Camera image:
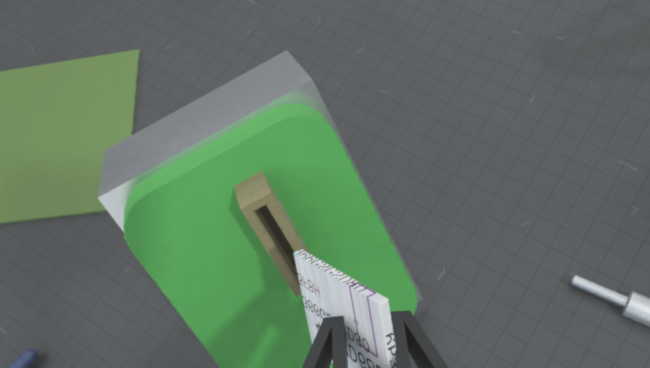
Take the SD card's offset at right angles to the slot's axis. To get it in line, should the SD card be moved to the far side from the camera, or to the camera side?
To the camera side, 2 mm.
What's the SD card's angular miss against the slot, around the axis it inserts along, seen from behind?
18.6 degrees clockwise
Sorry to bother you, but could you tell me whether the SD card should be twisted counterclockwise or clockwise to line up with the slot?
Counterclockwise
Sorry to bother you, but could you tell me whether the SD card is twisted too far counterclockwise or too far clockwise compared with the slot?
Clockwise
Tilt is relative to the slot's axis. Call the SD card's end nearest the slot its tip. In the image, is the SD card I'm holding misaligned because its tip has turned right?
No
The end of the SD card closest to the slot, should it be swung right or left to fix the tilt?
It should be swung right.
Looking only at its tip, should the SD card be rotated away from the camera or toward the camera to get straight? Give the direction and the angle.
Toward the camera, 4.2°
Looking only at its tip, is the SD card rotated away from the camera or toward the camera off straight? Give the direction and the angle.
Away from the camera, 4.2°
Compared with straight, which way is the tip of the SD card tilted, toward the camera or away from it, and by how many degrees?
Away from the camera, 4.2°
